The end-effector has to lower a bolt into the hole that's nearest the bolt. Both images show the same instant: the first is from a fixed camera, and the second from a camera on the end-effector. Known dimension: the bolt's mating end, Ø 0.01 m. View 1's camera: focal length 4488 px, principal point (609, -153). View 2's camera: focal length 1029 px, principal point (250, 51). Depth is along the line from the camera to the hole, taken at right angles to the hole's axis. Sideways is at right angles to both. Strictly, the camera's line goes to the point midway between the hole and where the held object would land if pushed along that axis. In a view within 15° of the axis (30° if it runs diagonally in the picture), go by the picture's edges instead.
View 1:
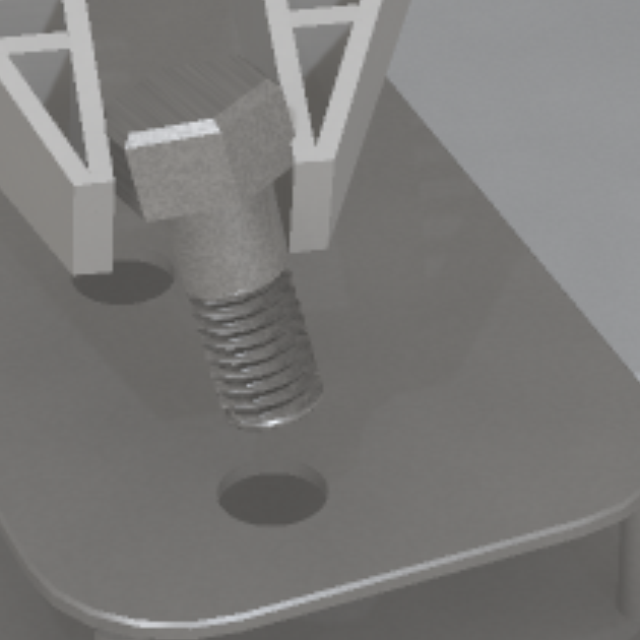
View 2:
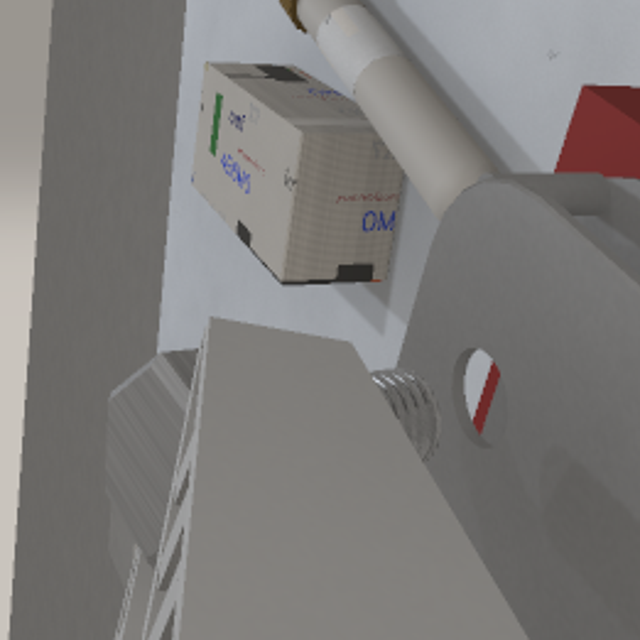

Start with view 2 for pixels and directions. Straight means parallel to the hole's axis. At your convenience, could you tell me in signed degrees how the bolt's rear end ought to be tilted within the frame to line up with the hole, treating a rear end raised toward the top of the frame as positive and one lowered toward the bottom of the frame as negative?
+2°
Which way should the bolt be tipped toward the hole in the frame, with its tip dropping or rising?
dropping
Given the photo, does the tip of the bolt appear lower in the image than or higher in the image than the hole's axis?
lower
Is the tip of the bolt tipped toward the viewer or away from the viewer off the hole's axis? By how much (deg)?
17° away
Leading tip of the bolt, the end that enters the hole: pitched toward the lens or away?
Away
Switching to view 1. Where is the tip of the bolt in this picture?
(274, 405)
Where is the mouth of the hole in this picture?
(272, 492)
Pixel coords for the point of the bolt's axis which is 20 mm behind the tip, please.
(219, 216)
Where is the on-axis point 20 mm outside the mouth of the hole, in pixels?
(270, 316)
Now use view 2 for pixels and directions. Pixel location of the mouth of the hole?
(478, 397)
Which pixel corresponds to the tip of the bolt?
(408, 416)
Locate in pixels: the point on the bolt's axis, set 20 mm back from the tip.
(261, 441)
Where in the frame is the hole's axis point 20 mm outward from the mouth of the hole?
(313, 414)
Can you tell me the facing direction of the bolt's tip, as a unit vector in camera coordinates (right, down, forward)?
[0.78, 0.10, 0.62]
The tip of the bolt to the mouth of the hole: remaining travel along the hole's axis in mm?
9.1 mm
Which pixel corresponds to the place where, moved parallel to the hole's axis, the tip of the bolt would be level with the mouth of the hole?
(481, 408)
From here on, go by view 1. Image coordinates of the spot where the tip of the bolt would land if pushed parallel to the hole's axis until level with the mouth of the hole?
(275, 485)
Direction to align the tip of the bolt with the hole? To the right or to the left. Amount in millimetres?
0.3 mm left
